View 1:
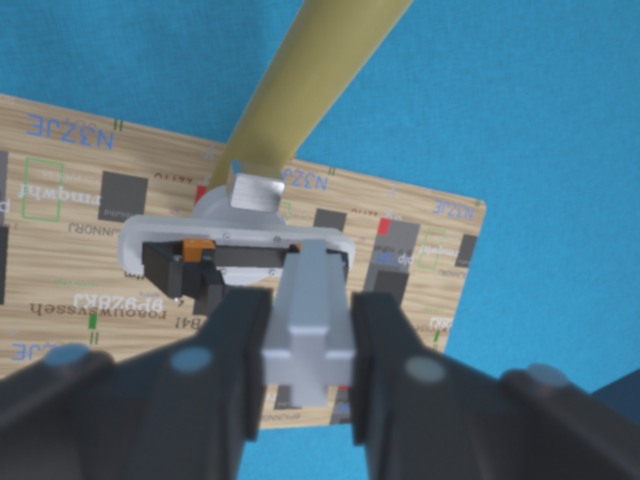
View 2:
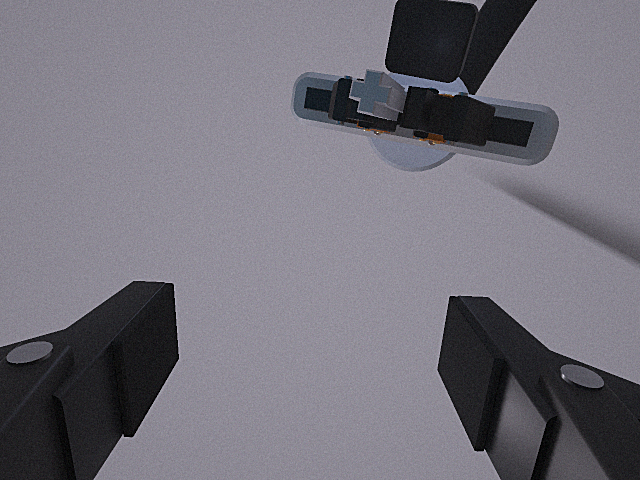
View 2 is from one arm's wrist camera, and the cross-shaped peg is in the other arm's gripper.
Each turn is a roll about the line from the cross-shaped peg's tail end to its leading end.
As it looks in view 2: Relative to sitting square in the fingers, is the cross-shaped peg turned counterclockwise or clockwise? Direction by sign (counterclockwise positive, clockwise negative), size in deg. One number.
-2
